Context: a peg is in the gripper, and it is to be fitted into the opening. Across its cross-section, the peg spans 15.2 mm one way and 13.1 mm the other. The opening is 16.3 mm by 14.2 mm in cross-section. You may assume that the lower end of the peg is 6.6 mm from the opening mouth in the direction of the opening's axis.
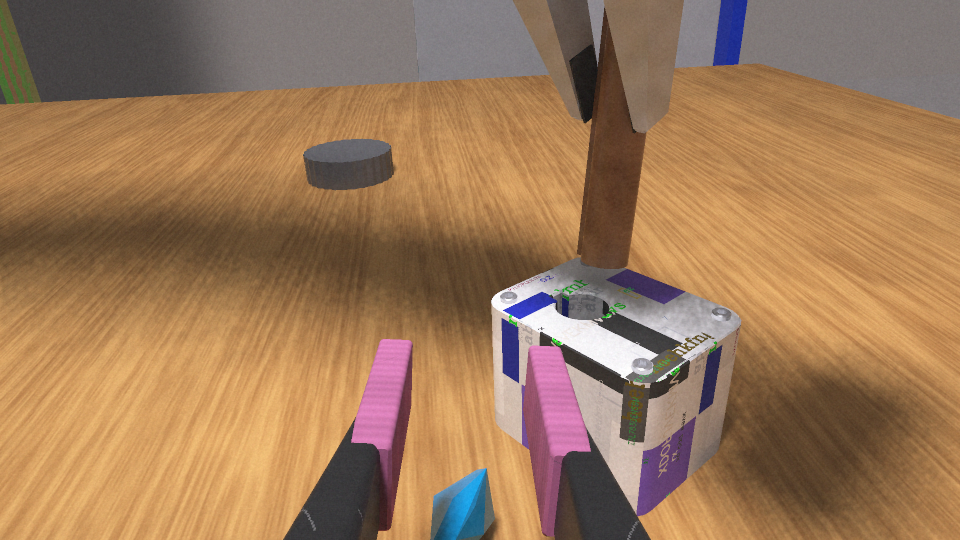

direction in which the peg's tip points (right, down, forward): [-0.05, 0.94, 0.34]
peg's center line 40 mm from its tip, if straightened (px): (612, 117)
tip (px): (604, 261)
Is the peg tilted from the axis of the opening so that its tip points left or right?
left
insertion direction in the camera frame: [0.03, 0.89, 0.45]
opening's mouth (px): (582, 305)
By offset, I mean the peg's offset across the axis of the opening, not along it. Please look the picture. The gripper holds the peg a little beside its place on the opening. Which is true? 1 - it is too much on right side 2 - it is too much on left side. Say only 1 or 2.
1
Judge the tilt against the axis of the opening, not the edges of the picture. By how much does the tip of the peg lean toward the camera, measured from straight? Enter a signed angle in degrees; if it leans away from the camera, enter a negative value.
8°
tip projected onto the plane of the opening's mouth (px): (602, 282)
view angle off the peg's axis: 72°
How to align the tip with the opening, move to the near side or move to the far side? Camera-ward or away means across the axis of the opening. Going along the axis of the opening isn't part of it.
near side
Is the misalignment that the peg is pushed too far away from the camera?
Yes
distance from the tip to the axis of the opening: 15.0 mm
